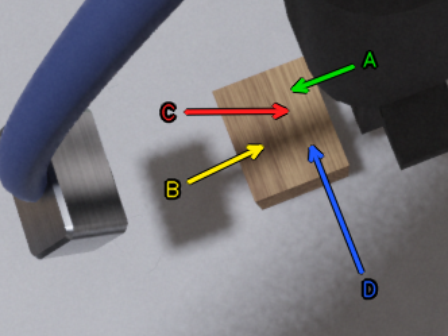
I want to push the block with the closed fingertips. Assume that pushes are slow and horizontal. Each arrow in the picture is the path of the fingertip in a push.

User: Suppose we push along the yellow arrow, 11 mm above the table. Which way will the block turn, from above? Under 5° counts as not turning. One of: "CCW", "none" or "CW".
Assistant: none

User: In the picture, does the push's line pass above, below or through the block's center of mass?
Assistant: Through it

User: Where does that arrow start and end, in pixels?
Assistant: From (189, 181) to (260, 147)
